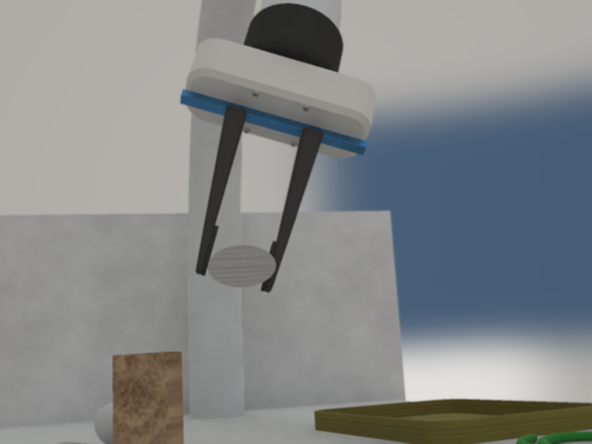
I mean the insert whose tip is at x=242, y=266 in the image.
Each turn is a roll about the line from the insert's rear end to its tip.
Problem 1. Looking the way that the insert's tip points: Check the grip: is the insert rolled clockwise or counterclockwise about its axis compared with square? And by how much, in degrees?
Clockwise, 17°

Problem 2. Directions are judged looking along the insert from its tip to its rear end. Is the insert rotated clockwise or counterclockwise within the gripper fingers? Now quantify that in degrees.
Counterclockwise, 17°

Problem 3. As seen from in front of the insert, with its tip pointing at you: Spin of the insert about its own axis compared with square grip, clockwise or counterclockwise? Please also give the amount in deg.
Counterclockwise, 17°
